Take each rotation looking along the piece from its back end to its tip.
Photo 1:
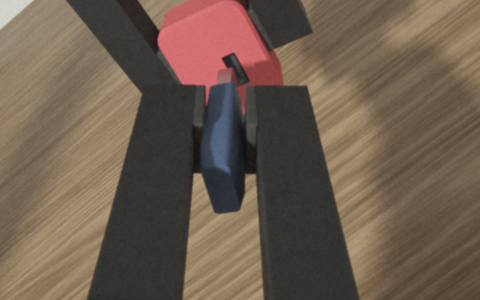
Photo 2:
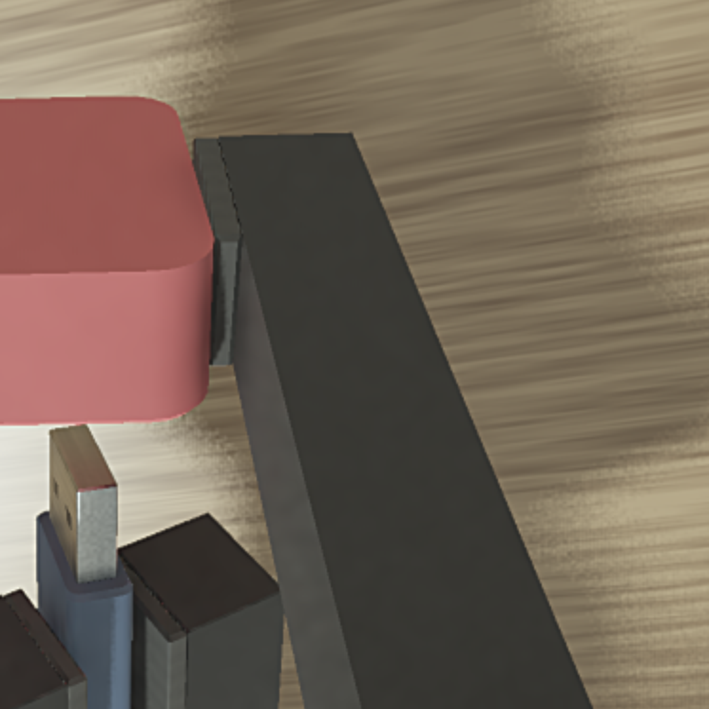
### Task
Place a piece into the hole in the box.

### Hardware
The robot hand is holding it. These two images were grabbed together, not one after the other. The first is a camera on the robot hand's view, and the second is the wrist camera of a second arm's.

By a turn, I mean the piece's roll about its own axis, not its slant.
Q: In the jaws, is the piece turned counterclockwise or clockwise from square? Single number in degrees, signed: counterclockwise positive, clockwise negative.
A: +14
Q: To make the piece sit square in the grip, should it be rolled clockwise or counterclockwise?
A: Clockwise
